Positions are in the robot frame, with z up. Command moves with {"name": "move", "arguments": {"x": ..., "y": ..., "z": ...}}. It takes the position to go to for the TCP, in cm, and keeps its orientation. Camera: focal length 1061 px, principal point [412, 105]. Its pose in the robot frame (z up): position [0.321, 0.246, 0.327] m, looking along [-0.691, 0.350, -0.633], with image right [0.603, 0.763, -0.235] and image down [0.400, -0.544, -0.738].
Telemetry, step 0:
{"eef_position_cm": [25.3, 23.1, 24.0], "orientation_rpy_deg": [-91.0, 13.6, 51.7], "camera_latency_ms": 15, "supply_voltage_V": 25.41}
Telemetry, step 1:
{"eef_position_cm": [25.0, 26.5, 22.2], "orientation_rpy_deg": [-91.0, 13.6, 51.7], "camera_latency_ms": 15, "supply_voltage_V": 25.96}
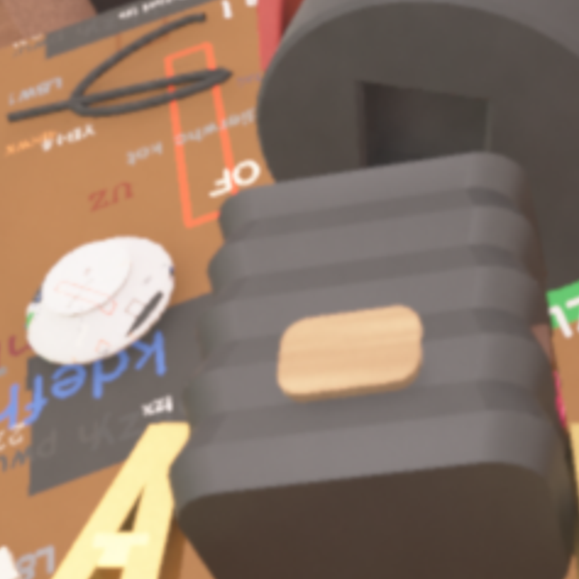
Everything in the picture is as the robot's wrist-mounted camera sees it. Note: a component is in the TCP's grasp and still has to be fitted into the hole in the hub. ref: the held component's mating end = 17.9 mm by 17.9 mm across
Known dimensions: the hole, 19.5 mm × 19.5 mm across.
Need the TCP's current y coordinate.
26.5
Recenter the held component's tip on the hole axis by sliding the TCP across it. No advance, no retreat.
{"name": "move", "arguments": {"x": 25.0, "y": 26.5, "z": 21.8}}
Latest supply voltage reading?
25.96 V
